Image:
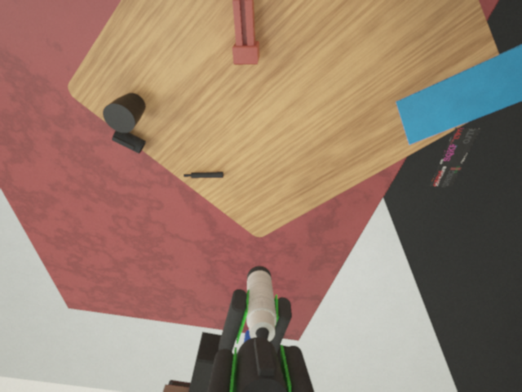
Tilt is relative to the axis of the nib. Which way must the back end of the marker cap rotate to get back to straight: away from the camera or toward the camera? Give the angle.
Away from the camera, 19°
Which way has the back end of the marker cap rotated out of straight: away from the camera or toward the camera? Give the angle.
Toward the camera, 19°
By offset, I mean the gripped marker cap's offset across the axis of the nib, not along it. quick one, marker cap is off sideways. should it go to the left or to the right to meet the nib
to the right
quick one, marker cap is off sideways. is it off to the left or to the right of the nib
to the left
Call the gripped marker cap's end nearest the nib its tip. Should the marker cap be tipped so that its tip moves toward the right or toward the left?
Its tip should move toward the right.
